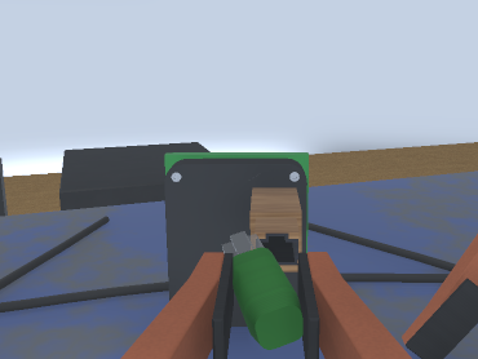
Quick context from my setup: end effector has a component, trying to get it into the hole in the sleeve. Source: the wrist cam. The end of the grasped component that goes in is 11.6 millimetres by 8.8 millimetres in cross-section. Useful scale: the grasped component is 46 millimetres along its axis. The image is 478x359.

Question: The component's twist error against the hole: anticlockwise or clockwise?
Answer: The twist error is anticlockwise.

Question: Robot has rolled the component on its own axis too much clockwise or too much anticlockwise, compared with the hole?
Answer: anticlockwise

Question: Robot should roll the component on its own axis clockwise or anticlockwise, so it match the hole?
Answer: clockwise

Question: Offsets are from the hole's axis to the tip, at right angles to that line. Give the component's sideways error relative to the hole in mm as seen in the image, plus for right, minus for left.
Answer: -12 mm

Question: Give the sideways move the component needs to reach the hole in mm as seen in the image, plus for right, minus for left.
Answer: +12 mm

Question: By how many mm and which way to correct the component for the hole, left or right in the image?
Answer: 12 mm right

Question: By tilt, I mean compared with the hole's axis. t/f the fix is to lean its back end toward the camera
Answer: true

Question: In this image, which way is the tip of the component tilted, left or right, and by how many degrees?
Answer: Left, 14 degrees

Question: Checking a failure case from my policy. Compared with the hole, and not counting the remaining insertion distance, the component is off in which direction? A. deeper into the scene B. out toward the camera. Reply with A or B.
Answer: B

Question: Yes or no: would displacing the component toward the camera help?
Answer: No
